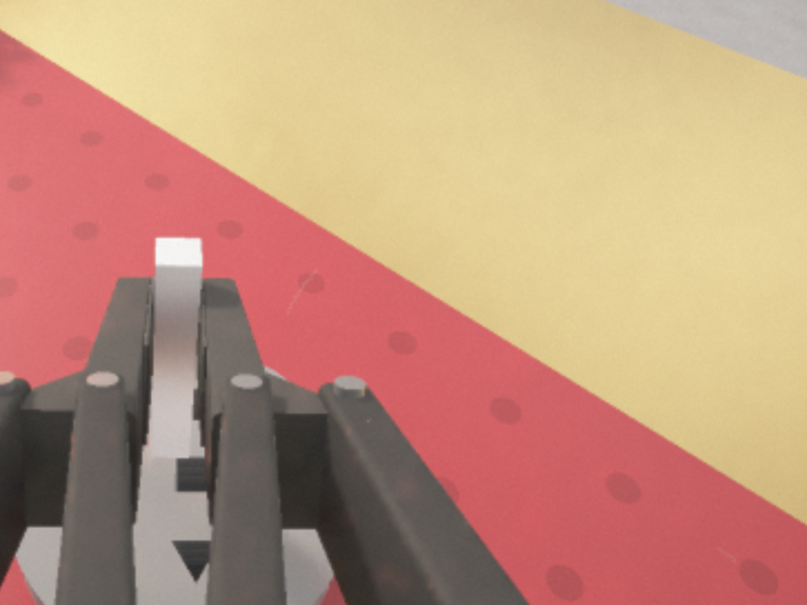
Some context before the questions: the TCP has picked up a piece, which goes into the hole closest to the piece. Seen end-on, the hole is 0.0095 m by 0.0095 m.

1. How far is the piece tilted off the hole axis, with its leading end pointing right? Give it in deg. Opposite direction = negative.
-1
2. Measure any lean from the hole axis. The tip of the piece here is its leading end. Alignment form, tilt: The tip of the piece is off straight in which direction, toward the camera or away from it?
The tip is off straight by 10° toward the camera.
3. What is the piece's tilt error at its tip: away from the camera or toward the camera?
The tip is off by 10° toward the camera.
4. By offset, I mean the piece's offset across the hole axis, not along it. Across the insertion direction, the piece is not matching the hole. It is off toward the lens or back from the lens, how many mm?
Back from the lens, 3 mm.
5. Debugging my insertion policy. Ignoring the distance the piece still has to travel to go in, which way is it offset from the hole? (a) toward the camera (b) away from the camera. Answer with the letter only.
b
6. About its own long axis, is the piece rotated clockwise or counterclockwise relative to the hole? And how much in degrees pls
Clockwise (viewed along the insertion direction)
0 deg
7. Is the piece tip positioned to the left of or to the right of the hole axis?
Left
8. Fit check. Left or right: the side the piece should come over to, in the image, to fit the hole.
Right
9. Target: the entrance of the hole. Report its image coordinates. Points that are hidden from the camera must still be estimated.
(195, 474)
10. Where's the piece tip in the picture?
(170, 443)
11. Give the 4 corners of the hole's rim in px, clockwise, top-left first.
(177, 457), (214, 457), (214, 492), (176, 491)
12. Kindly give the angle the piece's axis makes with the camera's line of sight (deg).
39 deg
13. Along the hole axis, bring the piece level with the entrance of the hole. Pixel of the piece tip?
(170, 463)
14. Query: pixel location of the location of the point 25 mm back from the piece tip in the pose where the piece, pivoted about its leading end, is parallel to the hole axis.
(171, 387)
